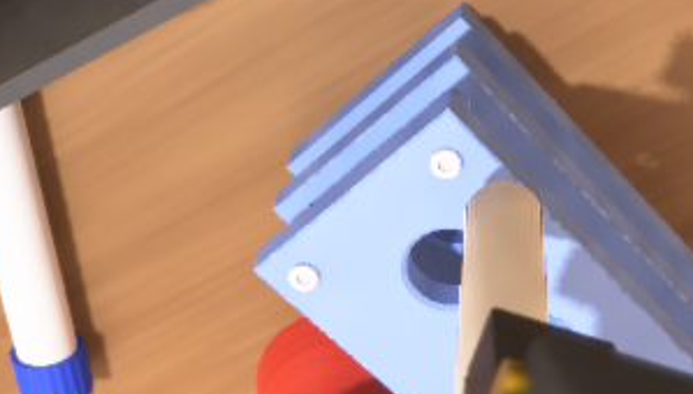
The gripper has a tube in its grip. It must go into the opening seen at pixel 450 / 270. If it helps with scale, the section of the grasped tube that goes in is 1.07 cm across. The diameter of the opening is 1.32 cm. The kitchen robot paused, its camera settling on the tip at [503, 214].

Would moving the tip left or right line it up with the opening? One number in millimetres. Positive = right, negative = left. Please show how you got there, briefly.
Tip at [503, 214], opening at [450, 270]
Gap along the axis ≈ 6.7 mm
Pushed straight in, it lands at [505, 190]
Its miss has a component of 47.6 px right
Scale that way ≈ 6.95 px/mm
Offset = 47.6 / 6.95 = 6.8 mm
=> -6.8

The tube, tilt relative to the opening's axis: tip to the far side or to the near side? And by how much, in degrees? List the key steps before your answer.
If it were straight, the tube would be seen about 30° from end-on
It's seen about 25° from end-on
Its tail end leans 30 - 25 = 5° to the near side, so its tip points to the far side
=> 5 deg to the far side

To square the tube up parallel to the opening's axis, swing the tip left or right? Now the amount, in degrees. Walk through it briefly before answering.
Tip at [503, 214]
20 mm back along its center line: [503, 282]
If it were straight, that would be at [499, 294]
The difference has a component of 3.3 px right
At about 8.03 px/mm, that's 3.3 / 8.03 = 0.4 mm
Its tail end leans asin(0.4 / 20) = 1° that way, so its tip points left
=> 1 deg right

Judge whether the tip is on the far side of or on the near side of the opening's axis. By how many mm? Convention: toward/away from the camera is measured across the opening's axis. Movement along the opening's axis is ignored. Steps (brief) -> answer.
Tip at [503, 214], opening at [450, 270]
Gap along the axis ≈ 6.7 mm
Pushed straight in, it lands at [505, 190]
Its miss has a component of 84.4 px to the near side
Scale that way ≈ 6.04 px/mm
Offset = 84.4 / 6.04 = 14.0 mm
=> 14.0 mm to the near side

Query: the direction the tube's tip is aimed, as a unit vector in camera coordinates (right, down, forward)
[0.00, -0.54, 0.84]
